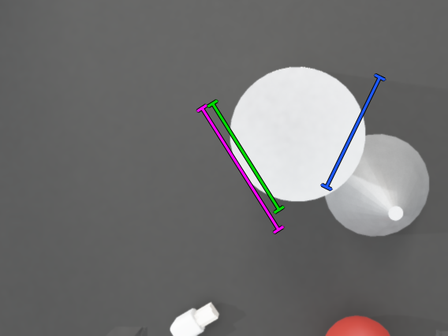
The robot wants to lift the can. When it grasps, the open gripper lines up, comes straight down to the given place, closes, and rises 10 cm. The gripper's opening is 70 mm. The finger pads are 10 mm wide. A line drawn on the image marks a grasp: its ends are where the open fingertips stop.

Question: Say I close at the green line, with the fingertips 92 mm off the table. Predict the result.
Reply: It slips out as the fingers close.
